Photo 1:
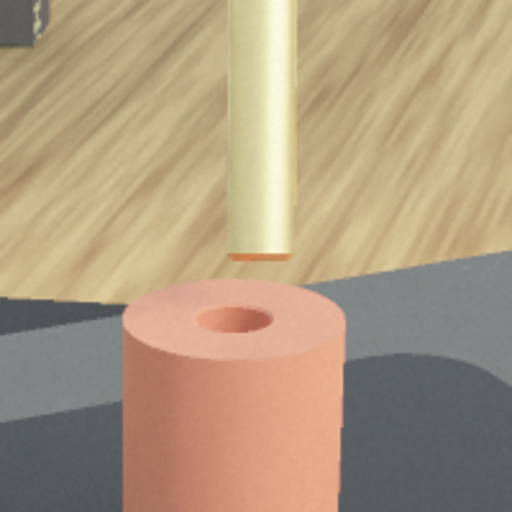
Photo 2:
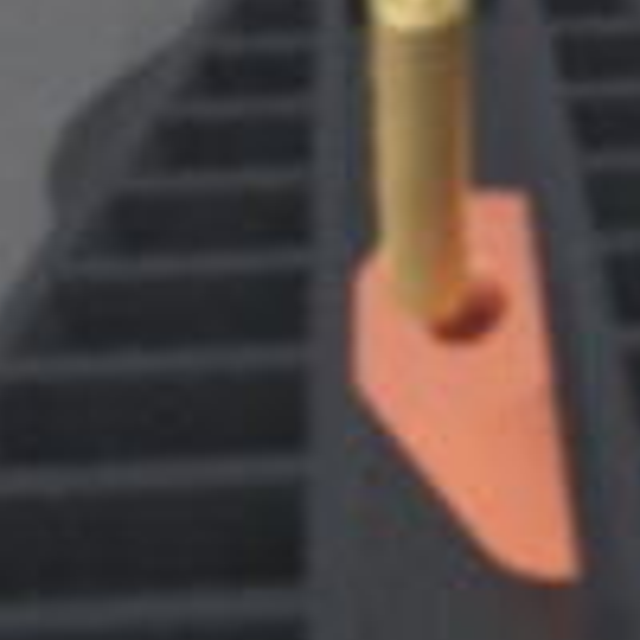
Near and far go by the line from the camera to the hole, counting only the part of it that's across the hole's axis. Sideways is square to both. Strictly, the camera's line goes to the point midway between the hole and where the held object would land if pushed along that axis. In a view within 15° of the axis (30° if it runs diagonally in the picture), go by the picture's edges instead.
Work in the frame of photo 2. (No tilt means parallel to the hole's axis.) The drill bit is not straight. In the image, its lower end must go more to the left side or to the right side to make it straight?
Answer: right
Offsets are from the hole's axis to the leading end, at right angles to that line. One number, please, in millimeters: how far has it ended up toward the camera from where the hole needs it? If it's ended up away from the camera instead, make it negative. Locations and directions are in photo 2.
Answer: +2 mm
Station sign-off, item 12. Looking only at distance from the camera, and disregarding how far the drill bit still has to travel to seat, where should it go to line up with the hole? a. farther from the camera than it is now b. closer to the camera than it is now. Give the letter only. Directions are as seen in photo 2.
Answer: a
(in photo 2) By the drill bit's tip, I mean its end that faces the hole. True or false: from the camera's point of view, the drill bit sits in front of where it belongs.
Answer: True
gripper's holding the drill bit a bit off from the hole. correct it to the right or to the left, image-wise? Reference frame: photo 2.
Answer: to the right
